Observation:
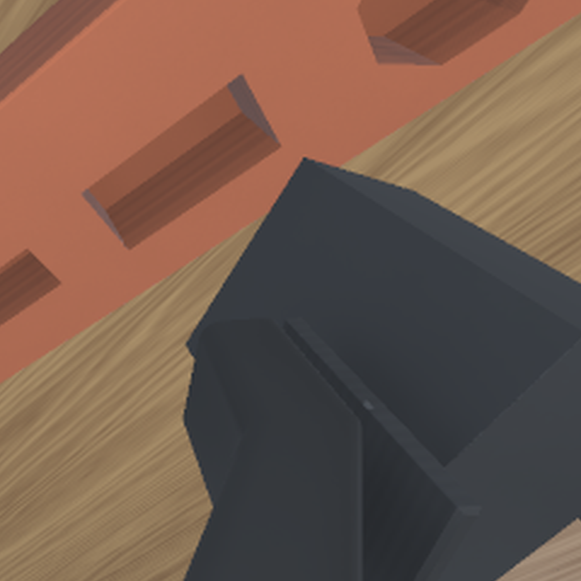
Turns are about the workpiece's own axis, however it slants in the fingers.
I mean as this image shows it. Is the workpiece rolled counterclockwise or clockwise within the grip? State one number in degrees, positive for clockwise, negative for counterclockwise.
+20

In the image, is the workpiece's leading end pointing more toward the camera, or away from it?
away

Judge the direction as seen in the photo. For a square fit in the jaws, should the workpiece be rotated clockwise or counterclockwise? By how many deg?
counterclockwise, 20°

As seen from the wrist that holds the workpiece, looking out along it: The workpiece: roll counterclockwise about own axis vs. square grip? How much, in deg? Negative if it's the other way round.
-20

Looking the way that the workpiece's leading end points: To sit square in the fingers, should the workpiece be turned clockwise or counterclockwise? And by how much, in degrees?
counterclockwise, 20°
